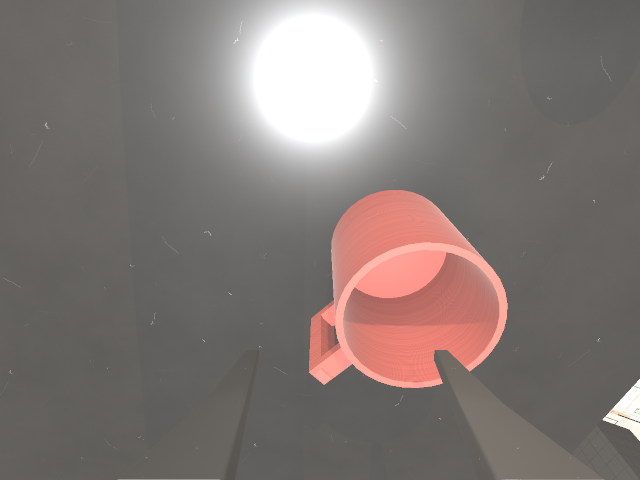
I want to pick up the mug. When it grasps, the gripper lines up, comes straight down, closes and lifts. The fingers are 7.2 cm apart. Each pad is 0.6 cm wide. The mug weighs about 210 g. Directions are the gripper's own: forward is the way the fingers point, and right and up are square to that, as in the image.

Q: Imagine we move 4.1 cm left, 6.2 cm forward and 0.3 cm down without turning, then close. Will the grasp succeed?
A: No

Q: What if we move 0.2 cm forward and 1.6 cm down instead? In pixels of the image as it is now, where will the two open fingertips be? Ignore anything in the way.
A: [262, 380] and [428, 380]

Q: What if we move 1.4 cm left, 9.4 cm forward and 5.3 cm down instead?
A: [264, 328] and [369, 328]

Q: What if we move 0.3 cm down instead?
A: [259, 360] and [433, 360]

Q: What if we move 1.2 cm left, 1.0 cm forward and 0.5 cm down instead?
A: [236, 350] and [400, 350]

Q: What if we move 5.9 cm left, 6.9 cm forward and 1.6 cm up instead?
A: [169, 252] and [297, 251]

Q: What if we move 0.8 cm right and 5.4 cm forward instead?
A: [288, 289] and [422, 288]

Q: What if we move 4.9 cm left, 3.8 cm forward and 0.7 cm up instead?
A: [169, 293] and [315, 293]

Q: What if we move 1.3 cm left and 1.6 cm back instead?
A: [218, 382] and [410, 382]
